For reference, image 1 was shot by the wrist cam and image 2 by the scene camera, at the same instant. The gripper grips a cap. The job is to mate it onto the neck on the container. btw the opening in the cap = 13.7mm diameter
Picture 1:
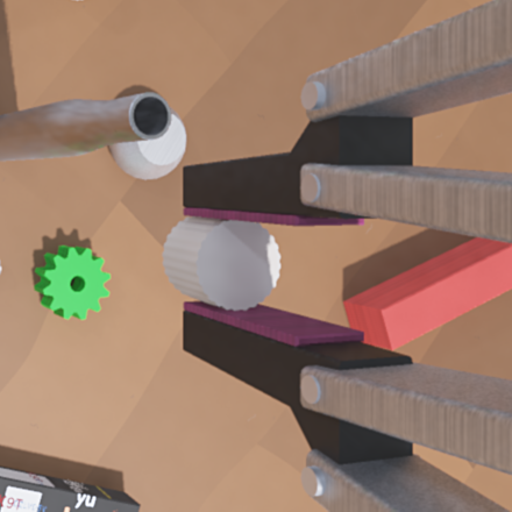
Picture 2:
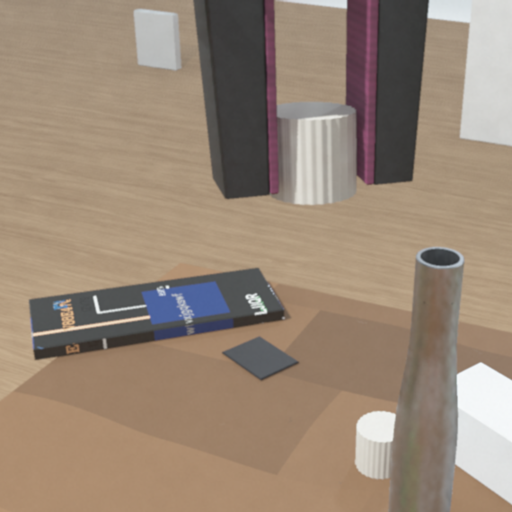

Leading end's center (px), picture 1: (201,256)
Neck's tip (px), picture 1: (150,116)
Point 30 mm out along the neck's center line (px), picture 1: (214,106)
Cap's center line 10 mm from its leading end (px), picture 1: (221,260)
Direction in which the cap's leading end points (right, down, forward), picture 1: [-0.26, 0.00, 0.97]
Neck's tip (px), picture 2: (440,257)
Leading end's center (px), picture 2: (312,191)
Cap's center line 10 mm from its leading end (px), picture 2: (311,146)
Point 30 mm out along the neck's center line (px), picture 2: (449,141)
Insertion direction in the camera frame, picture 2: [-0.05, 0.89, 0.45]
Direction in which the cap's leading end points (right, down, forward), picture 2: [-0.01, 0.93, 0.37]
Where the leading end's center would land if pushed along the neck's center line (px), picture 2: (312,277)
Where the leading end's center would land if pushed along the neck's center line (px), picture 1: (157,248)
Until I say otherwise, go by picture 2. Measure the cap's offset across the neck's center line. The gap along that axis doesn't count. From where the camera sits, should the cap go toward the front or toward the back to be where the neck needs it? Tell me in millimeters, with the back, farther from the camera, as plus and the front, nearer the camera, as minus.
+14.1 mm
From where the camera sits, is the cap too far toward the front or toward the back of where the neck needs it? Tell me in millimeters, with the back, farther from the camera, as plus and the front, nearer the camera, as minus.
-14.1 mm
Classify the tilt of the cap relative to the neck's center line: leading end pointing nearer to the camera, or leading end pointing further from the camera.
Nearer
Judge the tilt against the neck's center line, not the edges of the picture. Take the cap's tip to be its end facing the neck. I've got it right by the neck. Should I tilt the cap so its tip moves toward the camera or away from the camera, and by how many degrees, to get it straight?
Tip away from the camera, 5°
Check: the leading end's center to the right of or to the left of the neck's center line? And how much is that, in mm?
30.4 mm left
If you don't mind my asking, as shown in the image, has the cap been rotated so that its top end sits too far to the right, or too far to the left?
Its top end sits 2° too far to the left.
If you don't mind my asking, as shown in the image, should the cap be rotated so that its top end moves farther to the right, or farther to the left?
Its top end should move 2° farther to the right.
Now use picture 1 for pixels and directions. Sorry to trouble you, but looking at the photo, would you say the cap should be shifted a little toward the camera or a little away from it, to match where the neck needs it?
toward
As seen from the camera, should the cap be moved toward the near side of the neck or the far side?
near
